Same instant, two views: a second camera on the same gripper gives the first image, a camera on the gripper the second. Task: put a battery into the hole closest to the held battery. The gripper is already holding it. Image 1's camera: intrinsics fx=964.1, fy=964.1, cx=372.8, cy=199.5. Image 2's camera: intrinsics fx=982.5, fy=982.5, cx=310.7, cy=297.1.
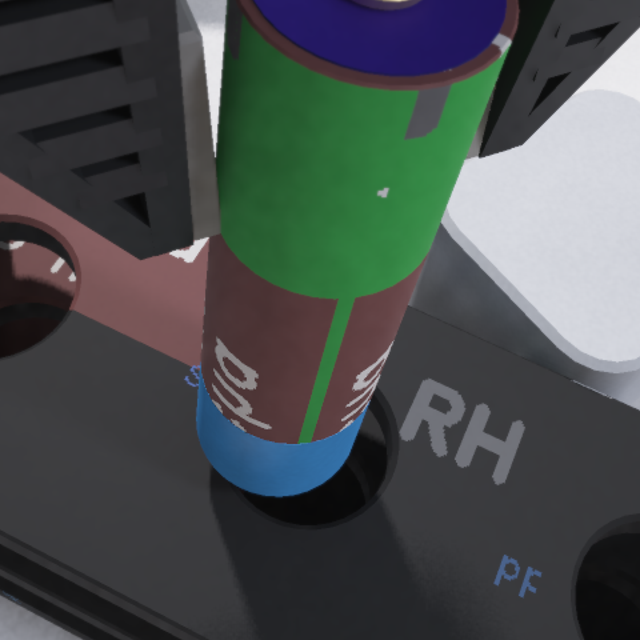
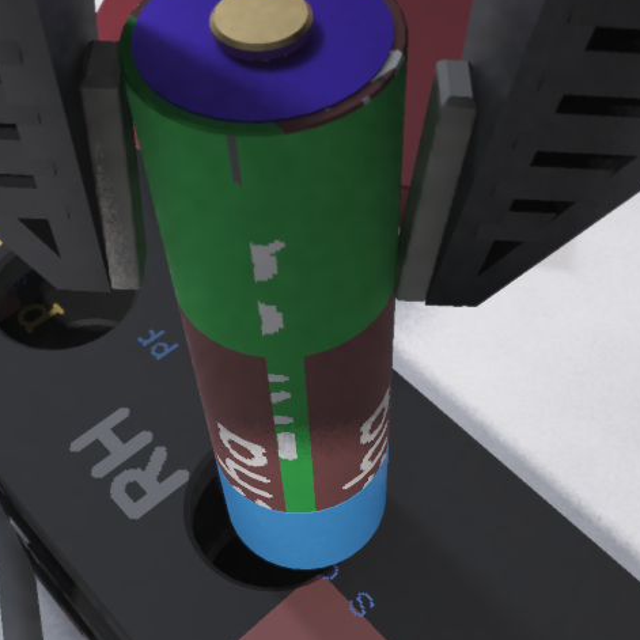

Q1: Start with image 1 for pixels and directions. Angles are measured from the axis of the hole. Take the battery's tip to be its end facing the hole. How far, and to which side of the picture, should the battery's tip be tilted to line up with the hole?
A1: 3° to the right
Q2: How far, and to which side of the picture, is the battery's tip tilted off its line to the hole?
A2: 3° to the left
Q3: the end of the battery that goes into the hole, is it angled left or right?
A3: left
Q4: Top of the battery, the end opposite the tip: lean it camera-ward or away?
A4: Camera-ward
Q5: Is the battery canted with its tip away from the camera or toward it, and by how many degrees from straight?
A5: Tip toward the camera, 2°
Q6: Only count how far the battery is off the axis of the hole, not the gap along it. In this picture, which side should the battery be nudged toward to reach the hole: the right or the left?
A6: It should be nudged toward the right.
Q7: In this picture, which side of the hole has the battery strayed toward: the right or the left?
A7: It has strayed toward the left.
